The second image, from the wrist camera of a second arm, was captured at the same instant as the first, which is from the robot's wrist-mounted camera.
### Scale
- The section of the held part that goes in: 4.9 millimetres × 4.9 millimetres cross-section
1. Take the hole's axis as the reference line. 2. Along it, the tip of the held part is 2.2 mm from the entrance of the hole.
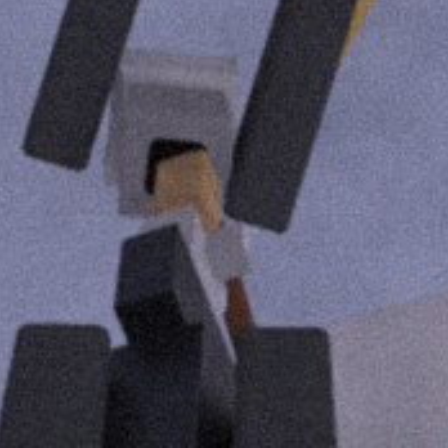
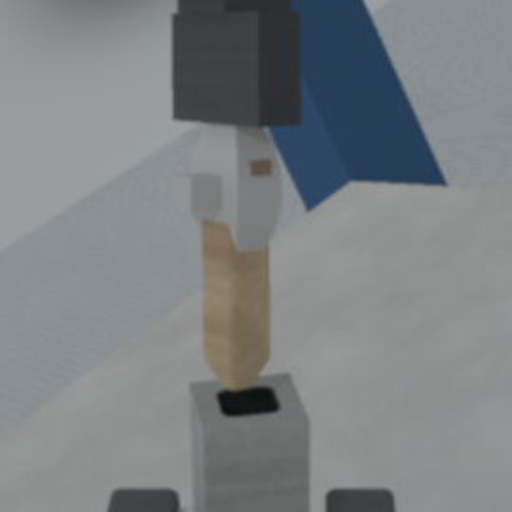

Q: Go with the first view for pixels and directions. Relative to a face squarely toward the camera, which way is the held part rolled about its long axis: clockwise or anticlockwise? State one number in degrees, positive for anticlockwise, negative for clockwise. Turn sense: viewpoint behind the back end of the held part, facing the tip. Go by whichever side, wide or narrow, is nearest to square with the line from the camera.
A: 23.9
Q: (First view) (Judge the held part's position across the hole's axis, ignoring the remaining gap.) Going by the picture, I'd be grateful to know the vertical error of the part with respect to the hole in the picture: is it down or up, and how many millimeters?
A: Up, 0.9 mm
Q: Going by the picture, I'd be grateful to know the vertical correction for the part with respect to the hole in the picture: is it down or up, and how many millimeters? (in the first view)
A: Down, 0.9 mm
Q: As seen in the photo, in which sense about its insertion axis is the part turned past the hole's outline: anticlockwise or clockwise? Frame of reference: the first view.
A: anticlockwise
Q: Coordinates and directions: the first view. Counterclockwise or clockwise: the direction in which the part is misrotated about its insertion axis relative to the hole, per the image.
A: counterclockwise
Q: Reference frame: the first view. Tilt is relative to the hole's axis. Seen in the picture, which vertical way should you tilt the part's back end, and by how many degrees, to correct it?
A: Up, 12.0°
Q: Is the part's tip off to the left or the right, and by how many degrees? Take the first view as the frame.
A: The right, 3.8°
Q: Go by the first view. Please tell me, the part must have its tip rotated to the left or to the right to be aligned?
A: To the left.
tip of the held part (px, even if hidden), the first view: (189, 165)
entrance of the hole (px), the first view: (175, 169)
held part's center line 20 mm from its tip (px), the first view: (182, 276)
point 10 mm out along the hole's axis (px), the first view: (178, 198)
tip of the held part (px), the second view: (236, 386)
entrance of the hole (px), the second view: (248, 401)
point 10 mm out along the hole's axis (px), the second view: (246, 302)
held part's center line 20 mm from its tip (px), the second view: (235, 172)
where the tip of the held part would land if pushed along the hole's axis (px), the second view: (237, 407)
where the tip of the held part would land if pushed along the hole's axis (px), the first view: (189, 159)
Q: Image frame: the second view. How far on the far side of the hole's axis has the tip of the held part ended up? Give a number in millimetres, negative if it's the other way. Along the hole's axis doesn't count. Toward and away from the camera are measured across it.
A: -1.2
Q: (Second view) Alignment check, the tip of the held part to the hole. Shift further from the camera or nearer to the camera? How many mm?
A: further, 1.2 mm
